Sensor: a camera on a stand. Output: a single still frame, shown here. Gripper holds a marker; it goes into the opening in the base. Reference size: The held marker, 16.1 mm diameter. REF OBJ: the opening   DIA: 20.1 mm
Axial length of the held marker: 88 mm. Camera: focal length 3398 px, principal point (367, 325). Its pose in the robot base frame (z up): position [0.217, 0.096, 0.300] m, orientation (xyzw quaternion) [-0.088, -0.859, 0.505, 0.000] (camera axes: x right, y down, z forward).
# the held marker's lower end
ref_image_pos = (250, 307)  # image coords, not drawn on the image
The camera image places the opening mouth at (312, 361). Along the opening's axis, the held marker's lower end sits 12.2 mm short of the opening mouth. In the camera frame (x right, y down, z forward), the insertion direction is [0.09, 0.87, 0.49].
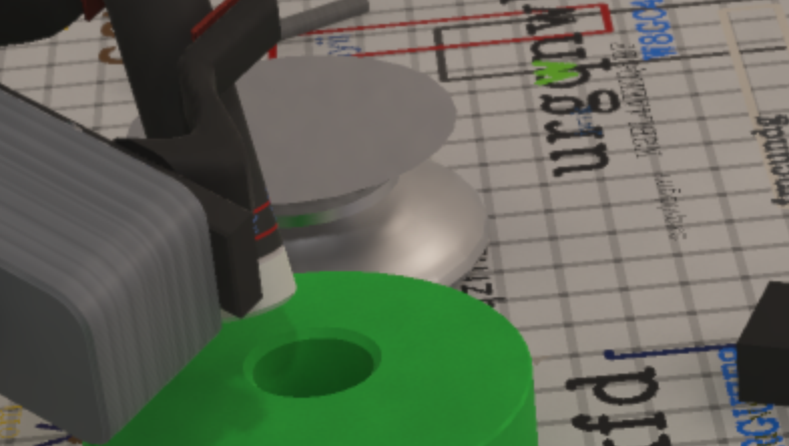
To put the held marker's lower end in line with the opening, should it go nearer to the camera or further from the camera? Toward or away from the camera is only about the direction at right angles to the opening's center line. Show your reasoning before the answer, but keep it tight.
Lower end at (250, 307), opening at (312, 361)
Gap along the axis ≈ 12.2 mm
Pushed straight in, it lands at (258, 372)
Its miss has a component of 4.4 px nearer to the camera
Scale that way ≈ 3.05 px/mm
Offset = 4.4 / 3.05 = 1.4 mm
Answer: Further
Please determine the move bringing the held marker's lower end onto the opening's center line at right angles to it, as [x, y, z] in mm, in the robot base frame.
[-9.0, -0.8, 0.0]
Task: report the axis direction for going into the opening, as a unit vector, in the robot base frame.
[0.00, 0.00, -1.00]
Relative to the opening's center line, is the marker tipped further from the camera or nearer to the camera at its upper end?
Further
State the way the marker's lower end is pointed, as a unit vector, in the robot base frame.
[-0.15, 0.28, -0.95]
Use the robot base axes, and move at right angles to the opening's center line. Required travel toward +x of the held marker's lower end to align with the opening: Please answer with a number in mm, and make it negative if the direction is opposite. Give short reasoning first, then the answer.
Move to the right ≈ 9.0 mm, along [-1.00, 0.07, 0.00]
Move further from the camera ≈ 1.4 mm, along [-0.07, -1.00, 0.00]
x: 9.0 × -1.0 + 1.4 × -0.07 = -9.1 mm
Answer: -9.1
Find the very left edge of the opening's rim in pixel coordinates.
(251, 368)
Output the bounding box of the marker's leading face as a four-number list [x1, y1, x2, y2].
[209, 291, 292, 323]
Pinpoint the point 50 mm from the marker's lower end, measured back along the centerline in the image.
(160, 11)
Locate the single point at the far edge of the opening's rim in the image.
(308, 331)
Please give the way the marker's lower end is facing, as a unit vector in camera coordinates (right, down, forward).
[0.28, 0.93, 0.23]
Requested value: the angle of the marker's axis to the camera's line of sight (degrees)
77 deg
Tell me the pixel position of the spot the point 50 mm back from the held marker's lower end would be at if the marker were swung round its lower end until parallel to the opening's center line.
(216, 25)
